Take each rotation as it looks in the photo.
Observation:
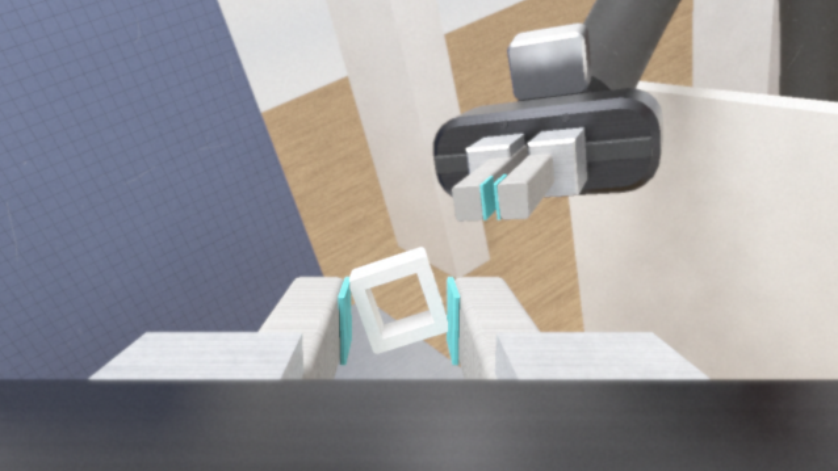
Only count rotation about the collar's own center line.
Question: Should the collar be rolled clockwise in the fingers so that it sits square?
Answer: Yes

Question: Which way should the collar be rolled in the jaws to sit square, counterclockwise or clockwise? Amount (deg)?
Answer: 19° clockwise

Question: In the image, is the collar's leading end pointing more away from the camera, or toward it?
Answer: Away
